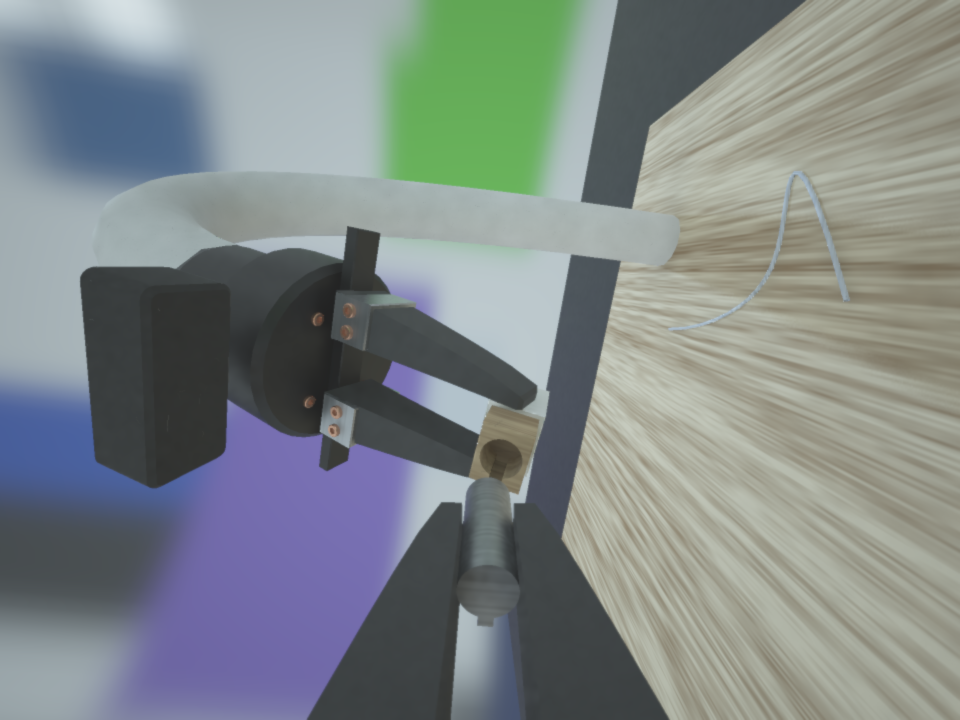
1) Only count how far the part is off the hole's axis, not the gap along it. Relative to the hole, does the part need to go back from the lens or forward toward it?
Forward toward the lens, 4.9 mm.
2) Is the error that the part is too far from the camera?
Yes
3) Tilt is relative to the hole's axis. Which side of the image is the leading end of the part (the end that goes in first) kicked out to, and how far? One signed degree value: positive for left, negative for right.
11°
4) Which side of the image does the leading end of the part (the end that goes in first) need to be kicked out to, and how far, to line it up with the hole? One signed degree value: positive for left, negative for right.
-11°
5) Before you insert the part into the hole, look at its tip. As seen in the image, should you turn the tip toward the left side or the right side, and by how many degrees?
The right side, 11 degrees
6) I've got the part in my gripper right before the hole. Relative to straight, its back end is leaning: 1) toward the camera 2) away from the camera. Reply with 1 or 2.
1
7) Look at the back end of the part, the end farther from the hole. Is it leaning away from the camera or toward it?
Toward it
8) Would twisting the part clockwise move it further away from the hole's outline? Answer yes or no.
No
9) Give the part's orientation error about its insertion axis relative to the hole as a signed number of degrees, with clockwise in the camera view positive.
-10°
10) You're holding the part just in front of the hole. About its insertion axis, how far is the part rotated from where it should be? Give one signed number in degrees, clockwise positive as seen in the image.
-10°
